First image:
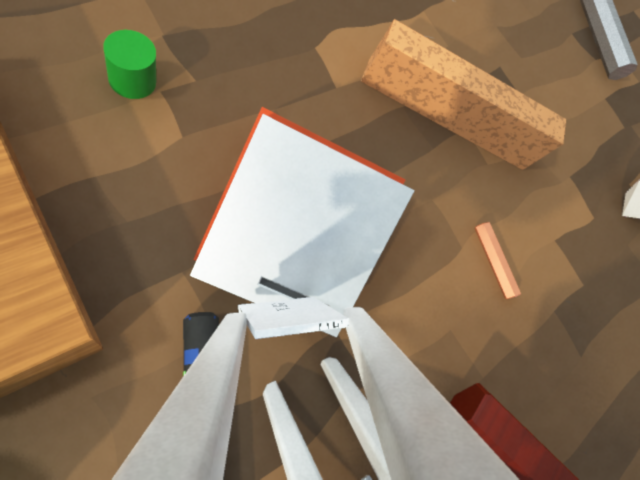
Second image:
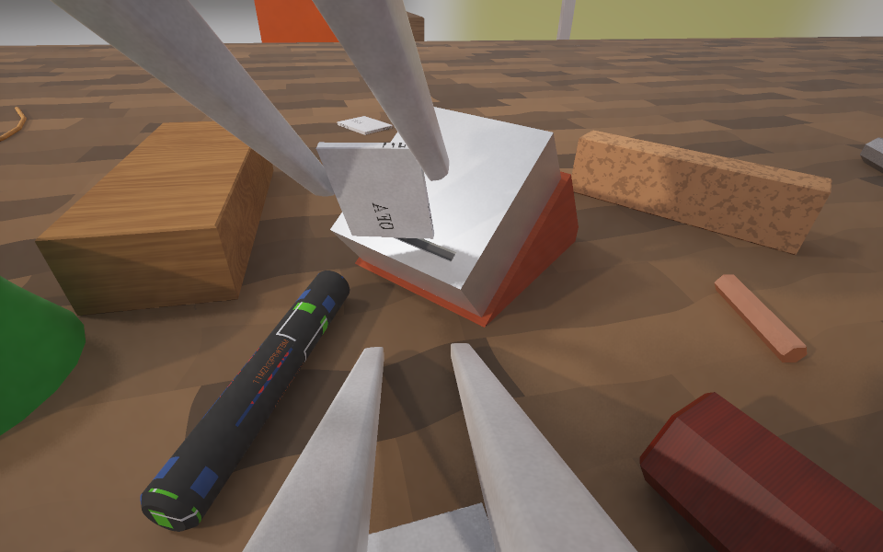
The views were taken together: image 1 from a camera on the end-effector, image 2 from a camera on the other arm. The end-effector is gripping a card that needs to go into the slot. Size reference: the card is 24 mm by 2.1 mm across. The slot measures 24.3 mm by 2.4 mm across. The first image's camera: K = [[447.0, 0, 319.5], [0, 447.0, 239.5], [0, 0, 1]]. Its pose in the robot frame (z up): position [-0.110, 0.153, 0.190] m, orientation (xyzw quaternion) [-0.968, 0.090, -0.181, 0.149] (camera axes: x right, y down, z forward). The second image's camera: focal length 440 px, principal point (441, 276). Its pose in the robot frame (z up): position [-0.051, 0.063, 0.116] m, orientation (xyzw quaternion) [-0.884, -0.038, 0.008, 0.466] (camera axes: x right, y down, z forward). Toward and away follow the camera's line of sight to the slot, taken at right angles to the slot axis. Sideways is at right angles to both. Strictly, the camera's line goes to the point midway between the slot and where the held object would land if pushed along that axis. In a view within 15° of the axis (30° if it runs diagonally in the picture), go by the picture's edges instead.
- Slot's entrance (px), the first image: (294, 295)
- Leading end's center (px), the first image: (277, 304)
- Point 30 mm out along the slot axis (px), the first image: (297, 335)
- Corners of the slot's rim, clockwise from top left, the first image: (261, 277), (328, 306), (325, 312), (258, 284)
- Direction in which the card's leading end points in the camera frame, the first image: [-0.30, -0.05, 0.95]
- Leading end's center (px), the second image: (393, 235)
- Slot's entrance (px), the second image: (419, 243)
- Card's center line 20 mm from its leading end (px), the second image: (378, 183)
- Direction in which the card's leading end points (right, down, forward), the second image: [0.10, 0.57, 0.82]
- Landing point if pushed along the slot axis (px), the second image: (402, 245)
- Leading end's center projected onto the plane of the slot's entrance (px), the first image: (277, 296)
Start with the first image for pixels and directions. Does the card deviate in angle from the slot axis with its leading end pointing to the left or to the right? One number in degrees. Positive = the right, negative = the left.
-12.7
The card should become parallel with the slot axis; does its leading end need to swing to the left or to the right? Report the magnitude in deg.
12.7 degrees right
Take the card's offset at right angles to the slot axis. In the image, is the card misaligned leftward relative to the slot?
Yes
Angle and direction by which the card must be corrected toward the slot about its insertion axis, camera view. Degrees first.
27.1° clockwise
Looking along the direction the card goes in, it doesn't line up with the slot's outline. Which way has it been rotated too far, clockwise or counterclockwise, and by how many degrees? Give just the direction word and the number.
counterclockwise 27.1
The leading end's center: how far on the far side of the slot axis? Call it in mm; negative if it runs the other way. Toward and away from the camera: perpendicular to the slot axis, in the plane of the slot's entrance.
0.3
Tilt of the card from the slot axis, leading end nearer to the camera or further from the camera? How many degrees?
10.0 degrees further
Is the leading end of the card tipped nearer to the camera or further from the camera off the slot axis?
Further
